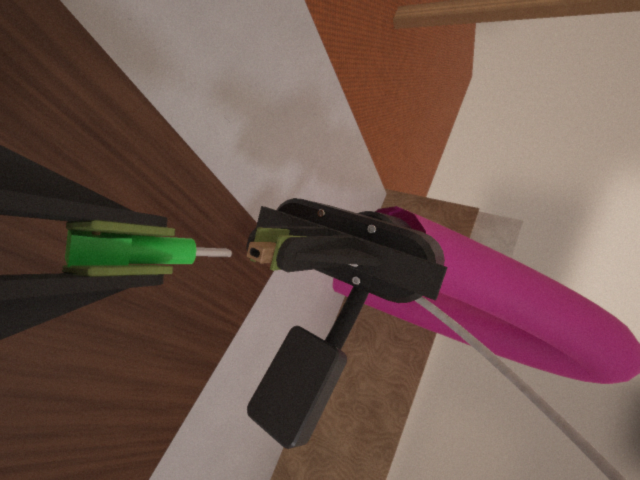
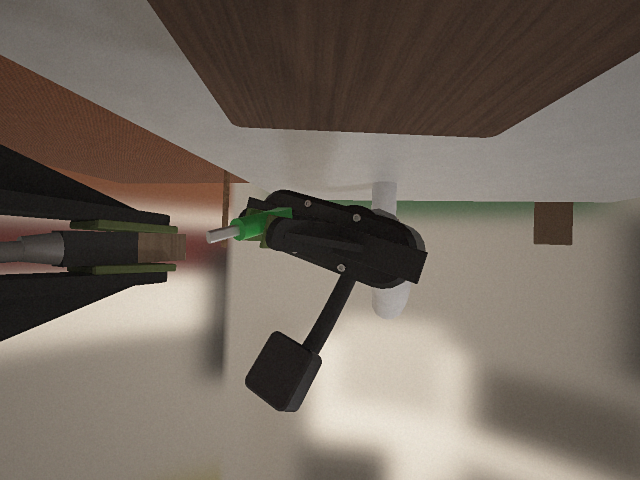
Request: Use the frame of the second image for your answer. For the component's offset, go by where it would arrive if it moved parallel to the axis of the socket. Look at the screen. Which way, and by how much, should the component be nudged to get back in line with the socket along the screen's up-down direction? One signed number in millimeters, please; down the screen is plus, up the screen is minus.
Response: +3 mm
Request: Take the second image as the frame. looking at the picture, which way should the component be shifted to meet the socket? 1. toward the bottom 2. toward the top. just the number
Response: 1
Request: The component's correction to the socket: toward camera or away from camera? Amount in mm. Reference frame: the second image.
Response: Away from camera, 1 mm.
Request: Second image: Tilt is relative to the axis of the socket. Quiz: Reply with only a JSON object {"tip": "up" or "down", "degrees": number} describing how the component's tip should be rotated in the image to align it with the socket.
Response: {"tip": "up", "degrees": 13}
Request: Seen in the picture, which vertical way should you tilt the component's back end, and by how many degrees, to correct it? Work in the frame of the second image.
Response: Down, 13°
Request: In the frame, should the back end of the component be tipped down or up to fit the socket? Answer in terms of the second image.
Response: down
